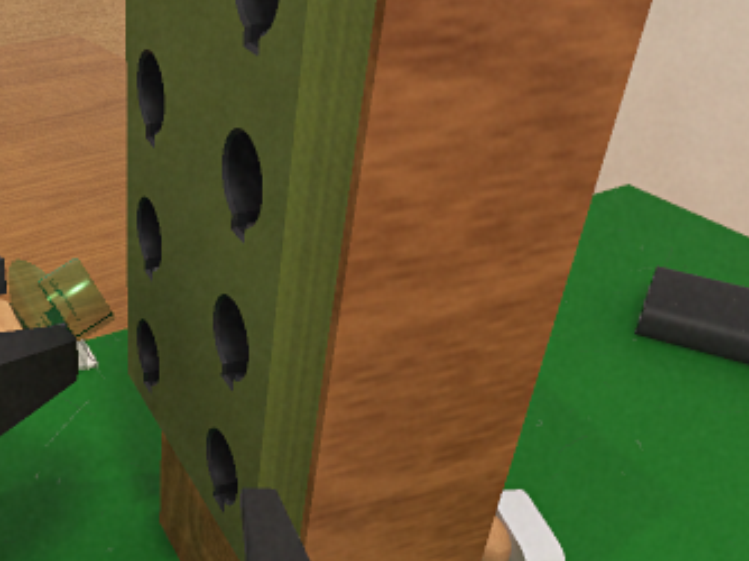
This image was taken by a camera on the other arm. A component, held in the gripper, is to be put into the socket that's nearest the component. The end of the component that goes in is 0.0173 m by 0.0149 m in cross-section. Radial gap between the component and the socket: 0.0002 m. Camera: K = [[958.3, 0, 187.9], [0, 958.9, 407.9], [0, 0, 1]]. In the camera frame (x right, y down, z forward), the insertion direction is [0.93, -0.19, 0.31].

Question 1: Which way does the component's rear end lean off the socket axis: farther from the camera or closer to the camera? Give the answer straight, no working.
Farther
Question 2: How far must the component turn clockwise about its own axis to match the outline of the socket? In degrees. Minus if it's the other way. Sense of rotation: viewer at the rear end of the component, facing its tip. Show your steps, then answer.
Across its tip, its midline runs from (79, 259) to (111, 309)
Matched to the socket, that would run from (78, 257) to (112, 310)
So it's rolled about 5° clockwise
=> -5
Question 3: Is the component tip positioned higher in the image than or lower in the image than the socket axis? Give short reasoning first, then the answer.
Tip at (95, 285), socket at (148, 234)
Gap along the axis ≈ 14.7 mm
Pushed straight in, it lands at (158, 275)
Its miss has a component of 41.8 px down in the image
Scale that way ≈ 4.49 px/mm
Offset = 41.8 / 4.49 = 9.3 mm
=> Lower
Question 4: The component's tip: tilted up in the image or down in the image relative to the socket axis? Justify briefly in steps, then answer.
Tip at (95, 285)
10 mm back along its center line: (57, 309)
If it were straight, that would be at (51, 292)
The difference has a component of 18.3 px down in the image
At about 4.6 px/mm, that's 18.3 / 4.6 = 4.0 mm
Its rear end leans asin(4.0 / 10) = 24° that way, so its tip points up in the image
=> Up
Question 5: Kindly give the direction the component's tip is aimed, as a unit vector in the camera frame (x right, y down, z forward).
[0.84, -0.54, 0.01]
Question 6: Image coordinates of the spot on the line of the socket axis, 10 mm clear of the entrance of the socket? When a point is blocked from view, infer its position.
(106, 240)
